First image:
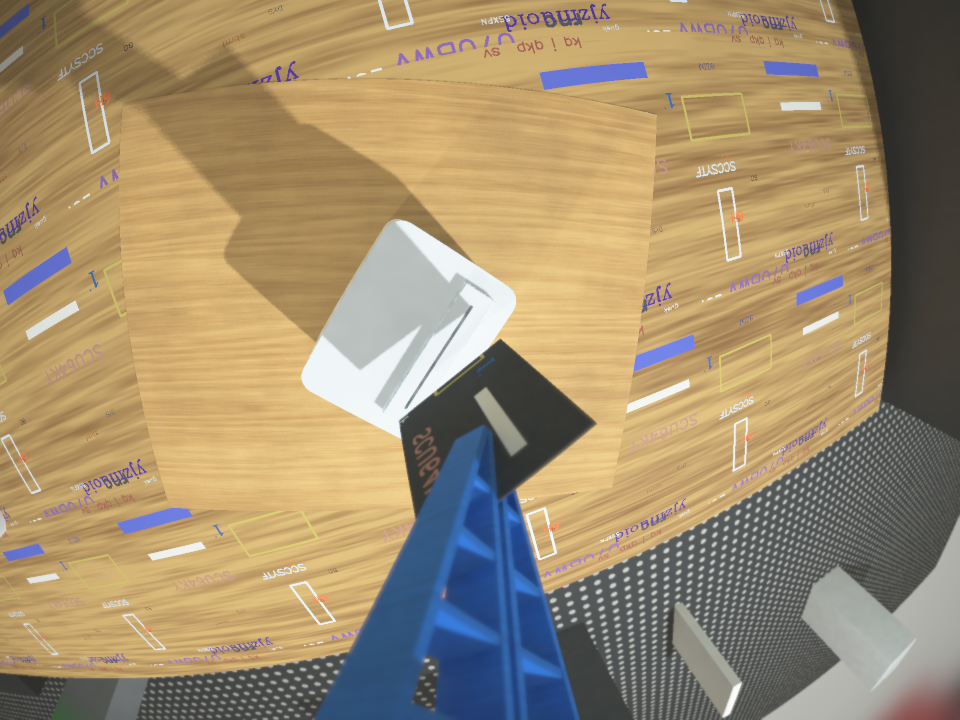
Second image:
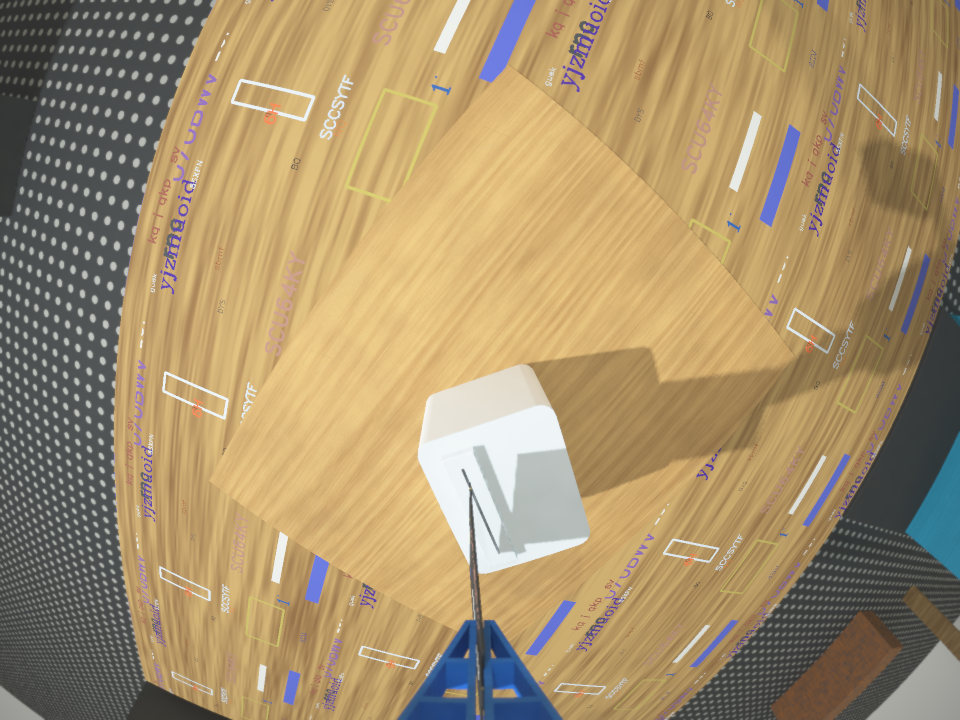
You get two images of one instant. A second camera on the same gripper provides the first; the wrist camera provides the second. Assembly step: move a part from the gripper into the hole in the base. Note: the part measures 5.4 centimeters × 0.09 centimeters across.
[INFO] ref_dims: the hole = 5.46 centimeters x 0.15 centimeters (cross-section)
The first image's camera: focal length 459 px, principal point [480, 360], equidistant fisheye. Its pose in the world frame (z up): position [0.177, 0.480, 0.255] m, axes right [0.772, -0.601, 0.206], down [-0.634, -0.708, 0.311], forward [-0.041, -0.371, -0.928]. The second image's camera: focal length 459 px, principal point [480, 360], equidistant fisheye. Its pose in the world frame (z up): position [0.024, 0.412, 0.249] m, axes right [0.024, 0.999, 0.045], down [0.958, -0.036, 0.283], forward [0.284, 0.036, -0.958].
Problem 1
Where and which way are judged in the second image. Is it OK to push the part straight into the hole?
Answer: Not yet. Swing the part's rear end 2 deg nearer to the camera, pivoting on its leading end. Twist it 19 deg anticlockwise, as seen from its rear end. Move the part 6.0 mm to the right and 0.9 mm further from the camera. Then push it straight in.
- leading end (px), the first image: [449, 380]
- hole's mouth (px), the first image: [437, 358]
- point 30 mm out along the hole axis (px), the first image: [447, 383]
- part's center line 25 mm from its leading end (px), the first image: [460, 402]
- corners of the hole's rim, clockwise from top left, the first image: [469, 306], [472, 308], [407, 408], [404, 406]
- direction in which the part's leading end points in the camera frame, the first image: [-0.23, -0.28, 0.93]
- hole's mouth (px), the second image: [482, 514]
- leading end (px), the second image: [470, 530]
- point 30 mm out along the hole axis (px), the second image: [485, 554]
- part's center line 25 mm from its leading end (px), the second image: [472, 568]
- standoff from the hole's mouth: 13.5 mm
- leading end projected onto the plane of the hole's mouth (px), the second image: [469, 513]
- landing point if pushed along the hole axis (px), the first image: [444, 369]
